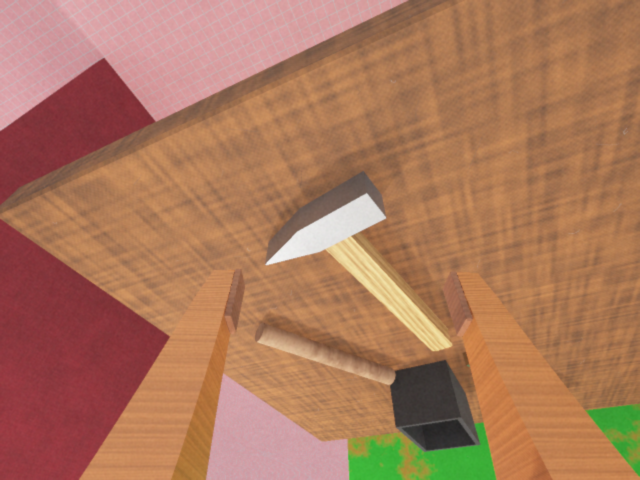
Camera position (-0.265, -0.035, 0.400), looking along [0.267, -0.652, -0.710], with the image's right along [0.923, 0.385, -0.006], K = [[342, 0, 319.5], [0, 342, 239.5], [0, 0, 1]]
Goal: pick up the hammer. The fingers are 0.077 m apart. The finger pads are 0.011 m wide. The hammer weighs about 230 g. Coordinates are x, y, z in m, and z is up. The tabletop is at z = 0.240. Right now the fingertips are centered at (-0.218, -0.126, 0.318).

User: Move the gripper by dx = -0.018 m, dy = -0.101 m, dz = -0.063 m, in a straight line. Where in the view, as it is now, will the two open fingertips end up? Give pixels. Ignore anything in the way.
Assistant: (198, 284) and (310, 286)

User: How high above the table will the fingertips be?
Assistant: 0.015 m

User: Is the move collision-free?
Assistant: Yes.

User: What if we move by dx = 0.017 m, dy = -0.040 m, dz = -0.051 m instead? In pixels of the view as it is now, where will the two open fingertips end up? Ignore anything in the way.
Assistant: (270, 254) and (404, 256)

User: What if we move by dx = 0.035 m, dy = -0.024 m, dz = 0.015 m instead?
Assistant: (305, 359) and (487, 361)

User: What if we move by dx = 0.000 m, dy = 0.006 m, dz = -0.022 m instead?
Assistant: (256, 226) and (441, 229)
